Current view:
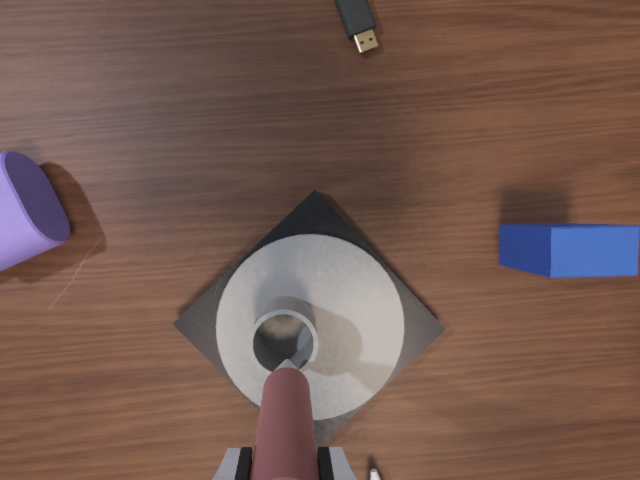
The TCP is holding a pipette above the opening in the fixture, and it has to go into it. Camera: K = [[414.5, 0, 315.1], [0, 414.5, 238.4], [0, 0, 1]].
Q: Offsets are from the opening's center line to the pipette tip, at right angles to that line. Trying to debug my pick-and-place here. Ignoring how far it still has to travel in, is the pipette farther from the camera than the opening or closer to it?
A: Farther
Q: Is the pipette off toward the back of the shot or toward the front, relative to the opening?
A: Toward the back
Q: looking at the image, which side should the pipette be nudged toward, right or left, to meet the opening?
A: left
